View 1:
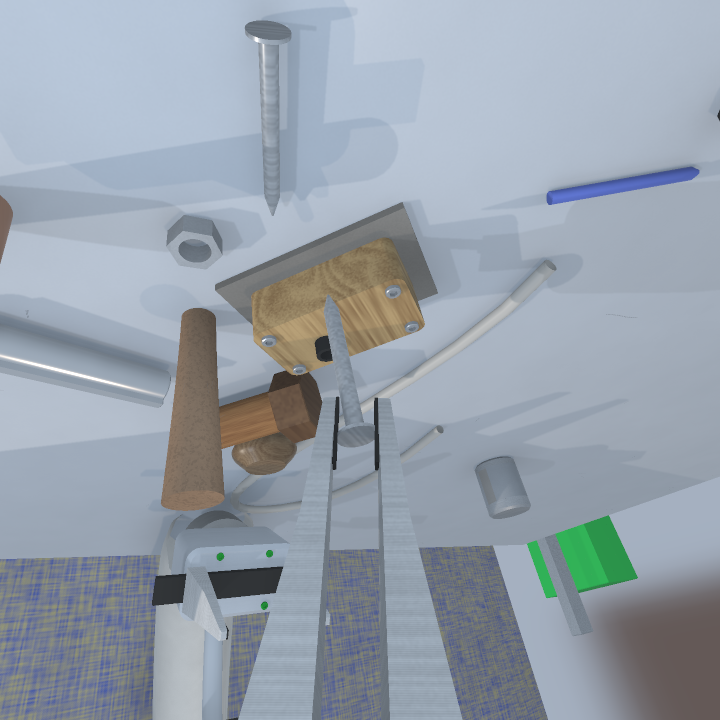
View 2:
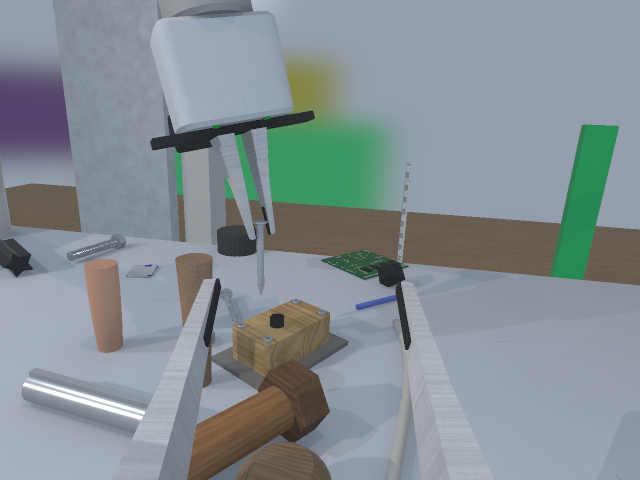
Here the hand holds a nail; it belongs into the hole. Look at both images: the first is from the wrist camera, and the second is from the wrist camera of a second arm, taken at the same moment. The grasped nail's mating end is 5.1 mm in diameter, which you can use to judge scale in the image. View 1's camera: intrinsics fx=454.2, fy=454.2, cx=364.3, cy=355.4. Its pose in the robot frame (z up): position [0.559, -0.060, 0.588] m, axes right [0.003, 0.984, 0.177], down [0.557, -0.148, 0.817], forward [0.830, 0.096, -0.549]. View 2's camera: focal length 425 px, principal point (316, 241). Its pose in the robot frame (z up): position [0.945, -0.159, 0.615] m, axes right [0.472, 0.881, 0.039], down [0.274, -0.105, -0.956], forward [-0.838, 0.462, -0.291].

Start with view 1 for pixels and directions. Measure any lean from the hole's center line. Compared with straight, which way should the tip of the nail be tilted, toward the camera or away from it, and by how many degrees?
Toward the camera, 5°

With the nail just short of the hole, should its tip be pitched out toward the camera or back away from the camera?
Out toward the camera

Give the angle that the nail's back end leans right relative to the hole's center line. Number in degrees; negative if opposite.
+1

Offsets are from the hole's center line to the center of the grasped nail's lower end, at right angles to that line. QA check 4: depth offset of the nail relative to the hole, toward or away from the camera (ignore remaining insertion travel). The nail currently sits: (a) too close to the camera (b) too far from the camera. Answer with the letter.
a

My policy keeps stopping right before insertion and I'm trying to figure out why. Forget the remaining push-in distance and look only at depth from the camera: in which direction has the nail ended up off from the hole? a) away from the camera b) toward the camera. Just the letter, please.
b

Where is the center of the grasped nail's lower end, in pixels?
(328, 295)

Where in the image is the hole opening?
(328, 355)

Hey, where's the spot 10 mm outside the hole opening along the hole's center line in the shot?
(331, 376)

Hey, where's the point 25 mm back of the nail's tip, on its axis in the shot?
(339, 351)

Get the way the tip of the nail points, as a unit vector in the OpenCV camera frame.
[-0.19, -0.76, 0.62]

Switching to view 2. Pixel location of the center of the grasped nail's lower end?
(261, 294)

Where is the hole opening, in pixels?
(277, 316)

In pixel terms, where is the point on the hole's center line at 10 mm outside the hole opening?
(277, 302)

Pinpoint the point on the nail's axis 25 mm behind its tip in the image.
(260, 262)

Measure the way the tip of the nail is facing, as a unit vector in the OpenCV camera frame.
[-0.01, 0.98, 0.21]

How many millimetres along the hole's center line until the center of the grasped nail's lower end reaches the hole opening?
0 mm

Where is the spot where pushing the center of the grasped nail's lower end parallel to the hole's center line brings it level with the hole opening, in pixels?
(261, 295)

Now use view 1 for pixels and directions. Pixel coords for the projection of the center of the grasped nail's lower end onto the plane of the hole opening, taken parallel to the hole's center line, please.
(328, 294)
